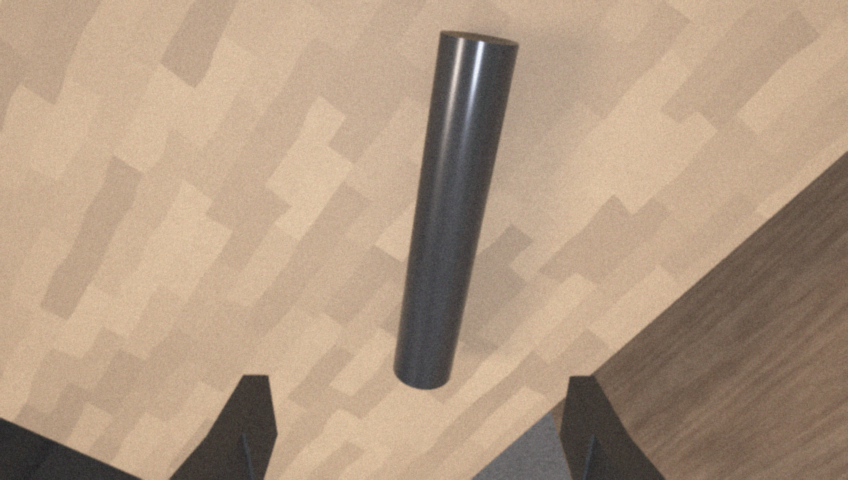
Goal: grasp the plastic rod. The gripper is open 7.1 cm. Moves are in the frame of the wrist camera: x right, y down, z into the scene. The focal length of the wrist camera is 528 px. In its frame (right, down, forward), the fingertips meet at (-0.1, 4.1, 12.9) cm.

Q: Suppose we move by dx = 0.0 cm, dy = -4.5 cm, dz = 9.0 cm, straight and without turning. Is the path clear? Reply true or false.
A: true

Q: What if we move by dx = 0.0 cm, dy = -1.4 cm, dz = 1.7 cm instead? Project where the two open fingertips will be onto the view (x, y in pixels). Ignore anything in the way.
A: (291, 333) and (547, 334)

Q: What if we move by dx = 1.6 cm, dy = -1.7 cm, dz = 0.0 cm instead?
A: (338, 333) and (628, 335)
